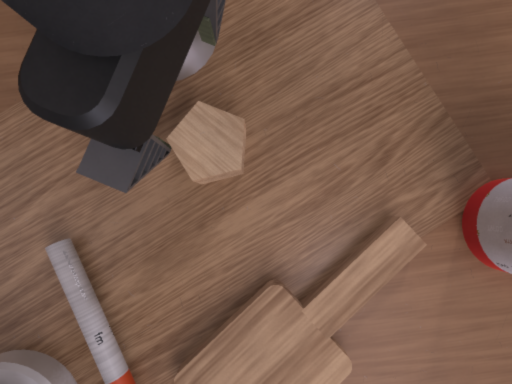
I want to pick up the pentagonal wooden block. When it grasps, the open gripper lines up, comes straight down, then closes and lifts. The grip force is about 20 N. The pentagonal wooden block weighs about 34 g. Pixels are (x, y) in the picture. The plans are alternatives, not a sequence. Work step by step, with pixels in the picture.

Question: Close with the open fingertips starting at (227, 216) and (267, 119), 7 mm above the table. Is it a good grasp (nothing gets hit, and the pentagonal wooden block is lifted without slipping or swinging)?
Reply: Way in: clear.
The fingers overlap it by 27 mm from their tips.
They meet a corner or a slope.
That's too steep for friction to hold.
Answer: No

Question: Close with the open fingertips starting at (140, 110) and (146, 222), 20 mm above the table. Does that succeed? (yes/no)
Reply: Way in: clear.
Between the pads: nothing. They close 15 mm to the side of it.
Answer: no

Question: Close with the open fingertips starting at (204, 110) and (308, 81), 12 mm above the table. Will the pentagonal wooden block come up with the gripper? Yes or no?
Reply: Way in: a finger hits the pentagonal wooden block at (200, 107).
Answer: No

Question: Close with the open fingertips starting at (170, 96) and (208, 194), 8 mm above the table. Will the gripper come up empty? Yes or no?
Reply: Way in: clear.
The fingers overlap it by 26 mm from their tips.
Width at the pads: 37 mm
Once gripped, the pads press on it about 20° from head-on.
Weight: about 34 g
Center of mass: (212, 146), 16 mm horizontally from the middle of where it's gripped
The pads can hold that.
Answer: No

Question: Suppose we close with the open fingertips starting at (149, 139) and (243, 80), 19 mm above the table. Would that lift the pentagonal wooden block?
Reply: Way in: clear.
The fingers overlap it by 15 mm from their tips.
They only catch its edge, so the first finger pushes it aside.
Answer: No

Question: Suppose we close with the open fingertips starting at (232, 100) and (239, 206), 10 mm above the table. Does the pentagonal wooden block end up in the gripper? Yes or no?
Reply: Way in: clear.
The fingers overlap it by 24 mm from their tips.
Width at the pads: 37 mm
Once gripped, the pads press on it about 20° from head-on.
Weight: about 34 g
Center of mass: (212, 146), 16 mm horizontally from the middle of where it's gripped
The pads can hold that.
Answer: Yes

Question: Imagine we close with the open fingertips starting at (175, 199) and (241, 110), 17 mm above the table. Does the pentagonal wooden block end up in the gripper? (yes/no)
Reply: Way in: clear.
The fingers overlap it by 16 mm from their tips.
Width at the pads: 48 mm
Once gripped, the pads press on it about 5° from head-on.
Weight: about 34 g
Center of mass: (212, 146), 2 mm horizontally from the middle of where it's gripped
The pads can hold that.
Answer: yes

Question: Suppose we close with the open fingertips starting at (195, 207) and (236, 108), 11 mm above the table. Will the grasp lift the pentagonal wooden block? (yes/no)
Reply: Way in: clear.
The fingers overlap it by 23 mm from their tips.
Width at the pads: 47 mm
Once gripped, the pads press on it about 15° from head-on.
Weight: about 34 g
Center of mass: (212, 146), 5 mm horizontally from the middle of where it's gripped
The pads can hold that.
Answer: yes
